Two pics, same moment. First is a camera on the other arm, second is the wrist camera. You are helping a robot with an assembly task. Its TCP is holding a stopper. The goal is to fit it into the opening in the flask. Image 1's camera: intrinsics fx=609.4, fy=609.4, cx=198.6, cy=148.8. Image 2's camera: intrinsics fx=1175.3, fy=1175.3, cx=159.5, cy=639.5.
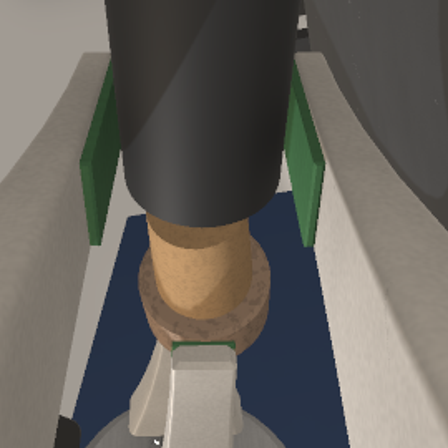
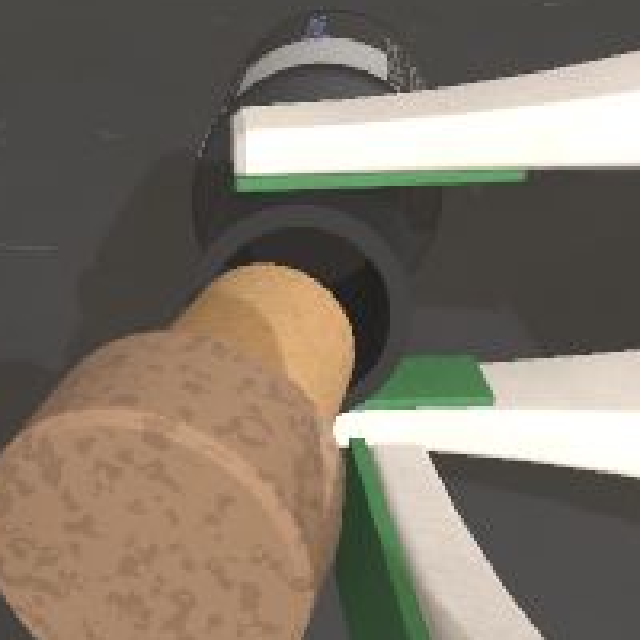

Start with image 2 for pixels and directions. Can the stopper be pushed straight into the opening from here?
Not yet. Tilt the stopper's back end 10 degrees right and 5 degrees toward the camera, pivoting on its tip. Move the stopper 3 mm right and 1 mm away from the camera. Then push it straight in.
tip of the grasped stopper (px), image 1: [196, 204]
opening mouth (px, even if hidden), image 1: [202, 169]
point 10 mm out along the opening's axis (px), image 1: [202, 209]
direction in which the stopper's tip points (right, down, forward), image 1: [-0.06, -0.62, -0.78]
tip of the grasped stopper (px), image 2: [269, 347]
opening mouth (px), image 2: [297, 320]
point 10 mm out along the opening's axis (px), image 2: [292, 353]
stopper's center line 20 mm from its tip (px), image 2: [217, 435]
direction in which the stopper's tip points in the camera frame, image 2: [0.32, -0.61, 0.72]
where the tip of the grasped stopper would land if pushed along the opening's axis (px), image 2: [276, 310]
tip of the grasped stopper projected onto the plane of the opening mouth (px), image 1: [195, 159]
